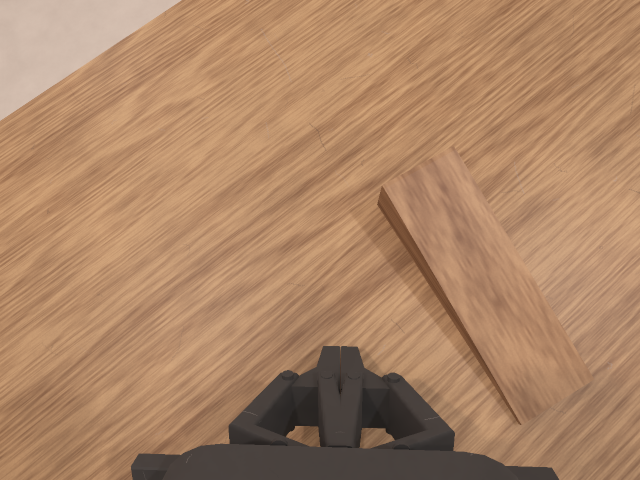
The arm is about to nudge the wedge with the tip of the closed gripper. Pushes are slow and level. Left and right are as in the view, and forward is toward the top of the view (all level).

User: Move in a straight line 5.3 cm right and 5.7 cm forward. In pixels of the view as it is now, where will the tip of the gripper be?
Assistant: (449, 240)

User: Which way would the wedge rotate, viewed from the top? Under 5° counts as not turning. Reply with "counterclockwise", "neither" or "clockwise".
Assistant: clockwise

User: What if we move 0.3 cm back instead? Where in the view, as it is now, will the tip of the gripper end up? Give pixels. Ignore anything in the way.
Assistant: (341, 369)

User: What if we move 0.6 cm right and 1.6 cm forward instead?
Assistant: (352, 327)

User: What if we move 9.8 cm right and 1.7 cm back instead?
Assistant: (568, 404)
